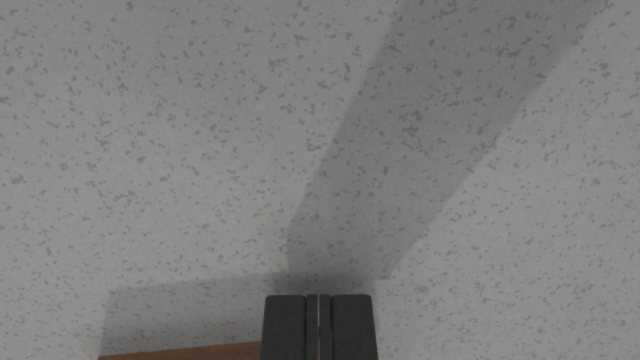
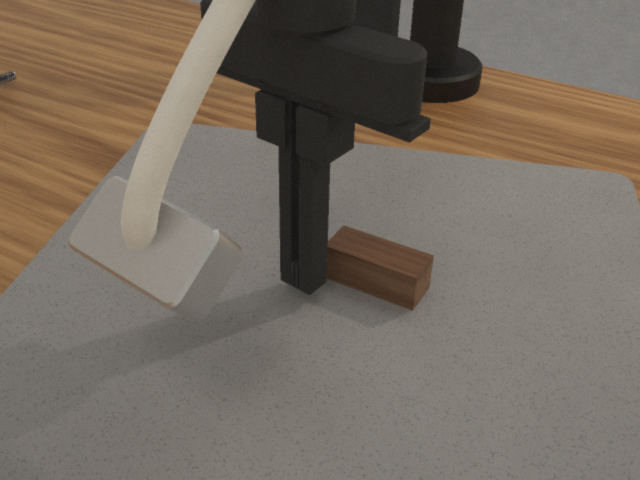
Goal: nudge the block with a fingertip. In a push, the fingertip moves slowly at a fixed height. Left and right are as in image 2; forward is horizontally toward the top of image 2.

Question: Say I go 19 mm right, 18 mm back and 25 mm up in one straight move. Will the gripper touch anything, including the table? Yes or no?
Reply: No
